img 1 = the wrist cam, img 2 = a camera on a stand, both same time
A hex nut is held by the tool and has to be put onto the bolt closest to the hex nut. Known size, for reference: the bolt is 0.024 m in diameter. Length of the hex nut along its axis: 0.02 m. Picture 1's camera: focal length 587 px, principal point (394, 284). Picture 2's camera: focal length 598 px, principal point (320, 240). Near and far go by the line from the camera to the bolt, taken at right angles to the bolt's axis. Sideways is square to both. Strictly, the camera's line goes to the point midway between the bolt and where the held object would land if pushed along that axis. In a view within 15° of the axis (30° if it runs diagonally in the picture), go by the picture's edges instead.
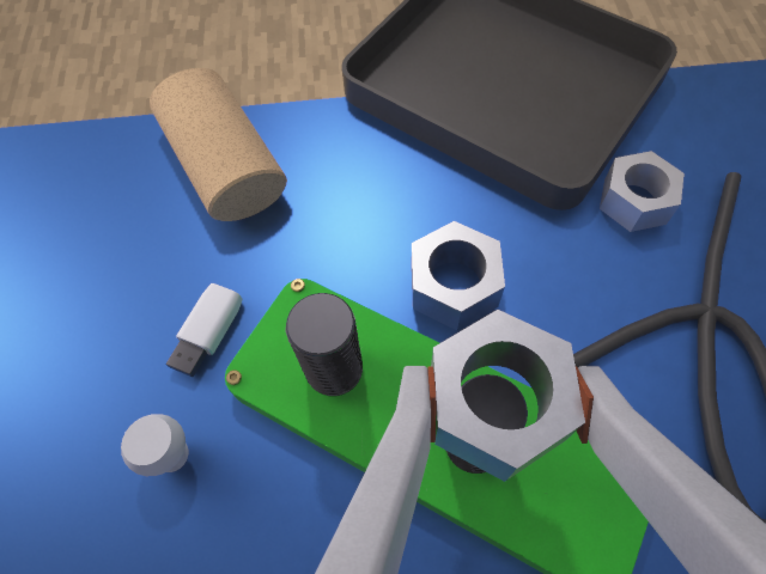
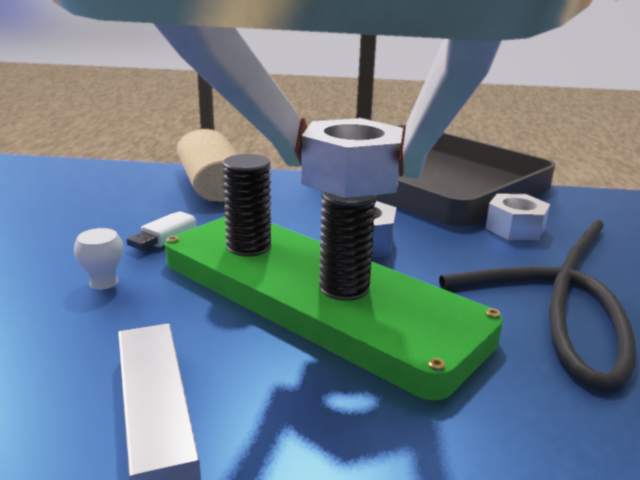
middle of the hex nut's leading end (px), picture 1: (496, 405)
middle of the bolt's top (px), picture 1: (490, 409)
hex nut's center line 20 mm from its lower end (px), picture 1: (506, 384)
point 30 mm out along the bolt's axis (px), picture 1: (505, 378)
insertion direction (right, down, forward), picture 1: [0.01, 0.46, 0.89]
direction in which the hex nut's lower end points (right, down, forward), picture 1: [0.01, 0.46, 0.89]
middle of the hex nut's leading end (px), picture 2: (351, 179)
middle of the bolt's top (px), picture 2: (349, 192)
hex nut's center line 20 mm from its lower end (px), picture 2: (354, 132)
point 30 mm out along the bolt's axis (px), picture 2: (352, 122)
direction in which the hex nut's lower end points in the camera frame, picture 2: [-0.03, 0.90, 0.43]
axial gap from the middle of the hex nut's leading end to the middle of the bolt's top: 6.2 mm
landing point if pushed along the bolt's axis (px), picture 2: (350, 193)
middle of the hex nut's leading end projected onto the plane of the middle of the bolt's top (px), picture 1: (493, 410)
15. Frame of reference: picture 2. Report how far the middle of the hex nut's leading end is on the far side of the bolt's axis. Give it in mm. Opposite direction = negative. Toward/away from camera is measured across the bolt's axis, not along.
-0.6
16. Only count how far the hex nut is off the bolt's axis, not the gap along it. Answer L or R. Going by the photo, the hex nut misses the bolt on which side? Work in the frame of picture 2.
R
